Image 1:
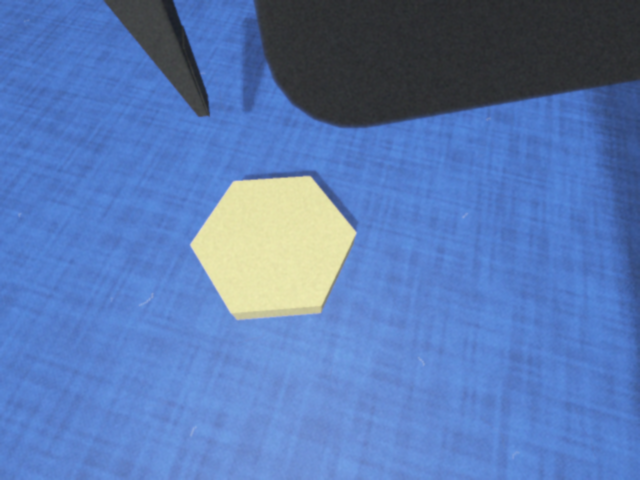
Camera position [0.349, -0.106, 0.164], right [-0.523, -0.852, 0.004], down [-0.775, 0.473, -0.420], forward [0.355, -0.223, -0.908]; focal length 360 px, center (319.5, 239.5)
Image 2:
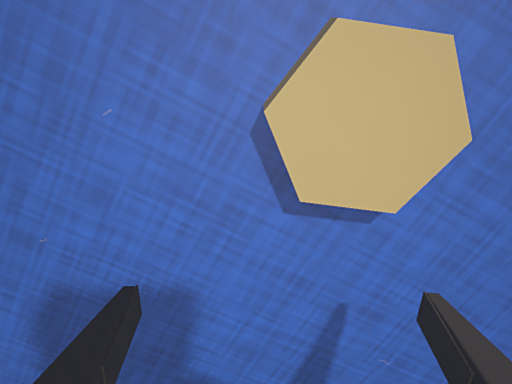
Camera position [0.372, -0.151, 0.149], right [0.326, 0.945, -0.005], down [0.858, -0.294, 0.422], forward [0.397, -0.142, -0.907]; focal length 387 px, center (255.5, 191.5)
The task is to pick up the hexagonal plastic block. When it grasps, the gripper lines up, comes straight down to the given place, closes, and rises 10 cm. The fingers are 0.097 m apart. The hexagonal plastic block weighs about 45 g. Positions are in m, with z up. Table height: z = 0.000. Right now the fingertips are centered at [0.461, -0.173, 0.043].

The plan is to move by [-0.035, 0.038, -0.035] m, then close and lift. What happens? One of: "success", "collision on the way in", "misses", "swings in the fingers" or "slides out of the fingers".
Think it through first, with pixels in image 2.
Open fingertips: [214, 143] and [469, 149]
Their height above the table: 0.008 m
Way in: clear.
The fingers overlap it by 0.005 m from their tips.
Width at the pads: 0.071 m
Once gripped, the pads press on it about 10° from head-on.
Weight: about 45 g
Center of mass: [364, 121], 0.009 m horizontally from the middle of where it's gripped
The pads can hold that.
Answer: success
